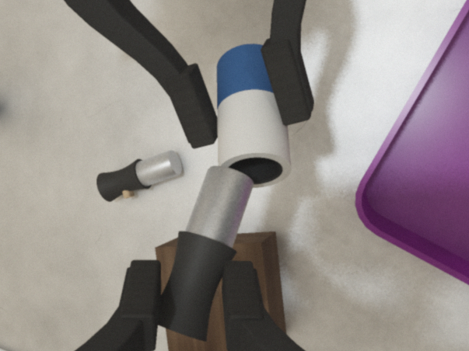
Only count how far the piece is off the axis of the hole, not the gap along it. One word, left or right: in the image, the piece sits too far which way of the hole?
left
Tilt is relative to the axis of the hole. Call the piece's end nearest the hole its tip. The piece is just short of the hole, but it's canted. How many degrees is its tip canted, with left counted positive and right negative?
-21°
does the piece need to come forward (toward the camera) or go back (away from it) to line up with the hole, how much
back, 3 mm
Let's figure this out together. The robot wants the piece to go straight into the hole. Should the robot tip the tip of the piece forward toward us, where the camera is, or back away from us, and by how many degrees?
Back away from us, 10 degrees.
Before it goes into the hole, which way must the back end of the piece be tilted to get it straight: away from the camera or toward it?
The back end must be tilted 10° toward the camera.
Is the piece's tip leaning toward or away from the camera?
It's leaning toward the camera.
